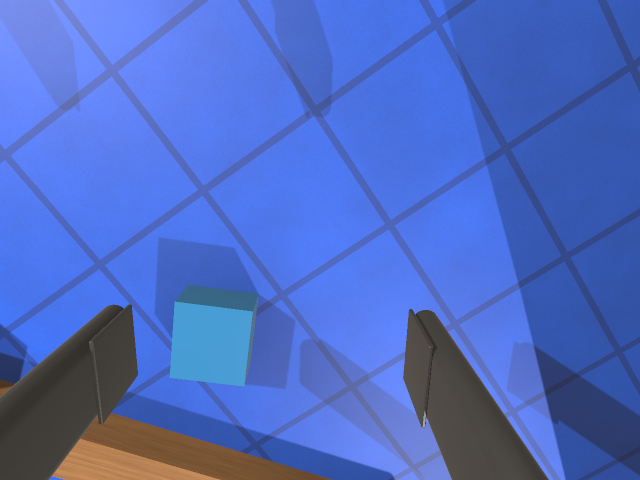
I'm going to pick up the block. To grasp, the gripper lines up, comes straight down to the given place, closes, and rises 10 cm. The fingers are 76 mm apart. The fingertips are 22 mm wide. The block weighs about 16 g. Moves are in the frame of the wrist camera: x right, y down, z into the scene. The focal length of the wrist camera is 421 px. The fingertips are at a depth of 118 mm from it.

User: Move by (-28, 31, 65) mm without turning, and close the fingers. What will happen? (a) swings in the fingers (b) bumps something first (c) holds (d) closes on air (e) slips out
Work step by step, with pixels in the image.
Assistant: Open fingertips: (136, 374) and (311, 377)
Their height above the table: 5 mm
Way in: clear.
The fingers overlap it by 13 mm from their tips.
Width at the pads: 29 mm
Once gripped, the pads press on it head-on.
Weight: about 16 g
Center of mass: (215, 334), 15 mm horizontally from the middle of where it's gripped
The pads can hold that.
Answer: c
